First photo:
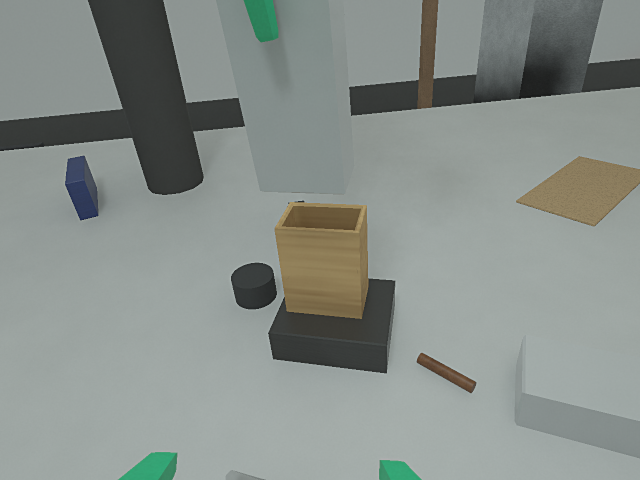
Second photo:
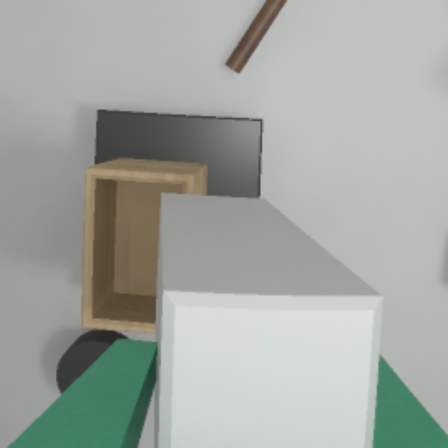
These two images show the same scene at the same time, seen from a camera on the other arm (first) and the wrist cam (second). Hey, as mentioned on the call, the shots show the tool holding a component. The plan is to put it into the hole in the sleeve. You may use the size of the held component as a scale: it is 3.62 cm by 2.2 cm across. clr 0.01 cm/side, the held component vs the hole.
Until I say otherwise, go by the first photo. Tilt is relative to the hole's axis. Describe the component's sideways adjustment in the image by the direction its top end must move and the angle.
Right, 2.3°
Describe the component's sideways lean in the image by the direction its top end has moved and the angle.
Left, 2.3°
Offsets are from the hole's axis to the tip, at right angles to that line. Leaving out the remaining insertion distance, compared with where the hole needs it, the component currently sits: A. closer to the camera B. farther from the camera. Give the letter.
A
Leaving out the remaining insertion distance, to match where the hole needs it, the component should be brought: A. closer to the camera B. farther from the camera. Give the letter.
B
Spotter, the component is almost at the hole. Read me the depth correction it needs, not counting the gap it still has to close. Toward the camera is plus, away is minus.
-19.5 mm
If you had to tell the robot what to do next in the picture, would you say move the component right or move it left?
I'd say move it right.
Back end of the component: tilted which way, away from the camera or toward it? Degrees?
Toward the camera, 6.6°
